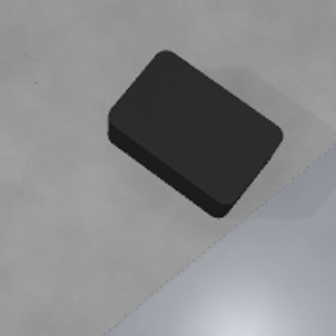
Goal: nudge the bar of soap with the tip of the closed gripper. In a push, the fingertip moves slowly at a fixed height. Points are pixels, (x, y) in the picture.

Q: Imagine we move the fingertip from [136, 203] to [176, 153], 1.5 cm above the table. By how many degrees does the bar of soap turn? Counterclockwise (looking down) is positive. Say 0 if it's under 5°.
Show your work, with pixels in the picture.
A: In the picture, it goes mostly up.
The center of mass is at [192, 134].
The push's line passes through the center of mass.
Pushing up, through the center of mass, slides it with almost no turn.
Answer: 0
